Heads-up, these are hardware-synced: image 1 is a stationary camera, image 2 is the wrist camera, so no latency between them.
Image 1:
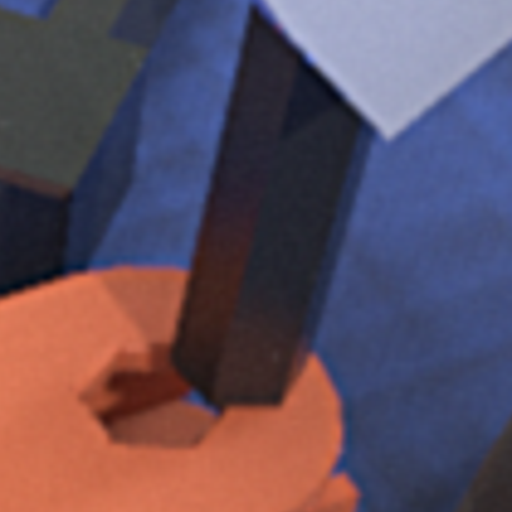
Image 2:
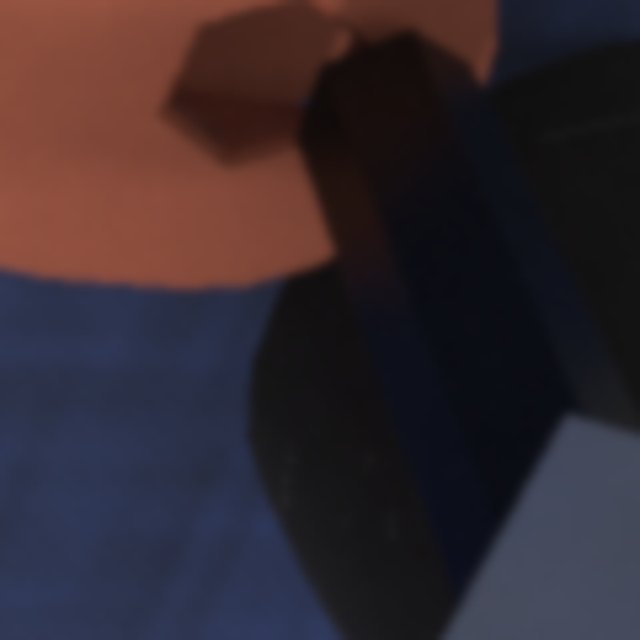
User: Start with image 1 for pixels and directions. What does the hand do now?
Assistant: Swing the held insert's tail end 3° to the left, pivoting on its tip. Turn it 8° clockwise, as seen from its tail end. Shift the held insert 7.9 mm to the left and 5.6 mm nearer to the camera. Then slide it straight in.
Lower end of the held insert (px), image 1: (237, 362)
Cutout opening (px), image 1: (153, 394)
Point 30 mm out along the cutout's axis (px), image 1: (186, 172)
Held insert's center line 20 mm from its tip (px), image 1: (274, 220)
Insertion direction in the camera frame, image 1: [-0.01, 0.56, 0.83]
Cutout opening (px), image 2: (268, 80)
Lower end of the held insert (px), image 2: (385, 101)
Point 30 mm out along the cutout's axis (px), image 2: (359, 364)
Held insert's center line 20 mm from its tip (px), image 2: (459, 284)
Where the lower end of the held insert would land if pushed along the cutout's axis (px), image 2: (383, 97)
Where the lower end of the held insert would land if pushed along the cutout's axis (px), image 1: (237, 366)
